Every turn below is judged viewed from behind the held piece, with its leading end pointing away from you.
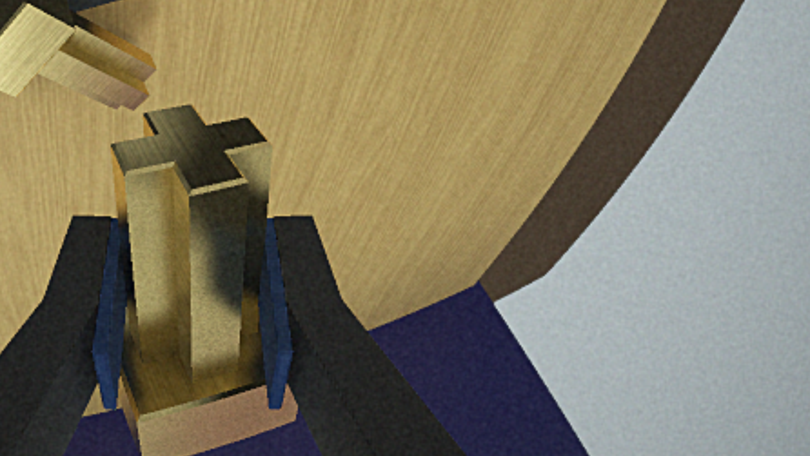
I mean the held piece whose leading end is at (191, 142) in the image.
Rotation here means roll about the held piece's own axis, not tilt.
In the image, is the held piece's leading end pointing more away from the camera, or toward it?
Toward
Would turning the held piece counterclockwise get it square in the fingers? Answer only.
Yes
